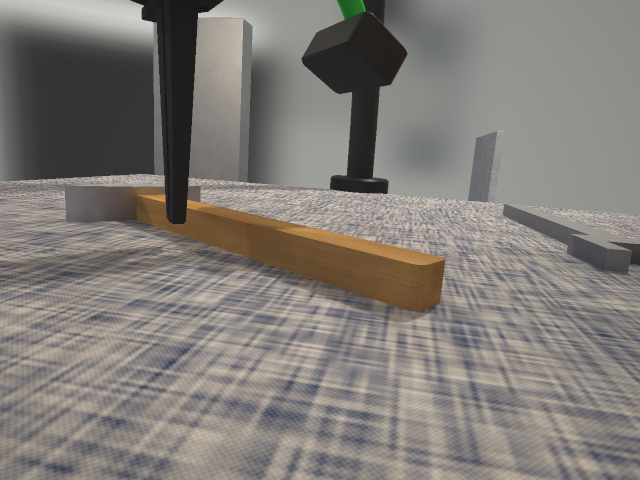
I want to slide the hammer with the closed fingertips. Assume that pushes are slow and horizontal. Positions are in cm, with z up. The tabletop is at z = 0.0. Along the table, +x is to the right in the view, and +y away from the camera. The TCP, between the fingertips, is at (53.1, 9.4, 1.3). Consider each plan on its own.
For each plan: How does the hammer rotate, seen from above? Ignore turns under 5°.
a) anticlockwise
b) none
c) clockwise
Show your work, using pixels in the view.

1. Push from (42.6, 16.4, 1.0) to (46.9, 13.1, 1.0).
Center of mass: (158, 204)
Path: (53, 200) to (92, 210)
Looking along the push, its line passes 4.7 cm right of the center of mass.
Pushing on the right turns it counterclockwise.
Answer: a

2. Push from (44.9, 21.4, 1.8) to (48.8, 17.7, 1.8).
Center of mass: (158, 204)
Path: (120, 184) to (153, 192)
Looking along the push, its line passes 0.1 cm left of the center of mass.
That leaves almost no lever to turn it.
Answer: b

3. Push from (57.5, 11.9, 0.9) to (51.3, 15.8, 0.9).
Center of mass: (158, 204)
Path: (267, 226) to (181, 210)
The line of the push goes through the center of mass.
The fingertip meets that side 80° from head-on, so it slides along it, and the force ends up left of the center of mass.
That turns it clockwise.
Answer: c

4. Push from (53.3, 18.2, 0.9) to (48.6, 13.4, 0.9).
Center of mass: (158, 204)
Path: (219, 208) to (124, 213)
Looking along the push, its line passes 2.0 cm left of the center of mass.
Pushing on the left turns it clockwise.
Answer: c

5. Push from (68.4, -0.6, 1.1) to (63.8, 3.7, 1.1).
Center of mass: (158, 204)
Path: (589, 317) to (406, 269)
Looking along the push, its line passes 0.1 cm right of the center of mass.
That leaves almost no lever to turn it.
Answer: b
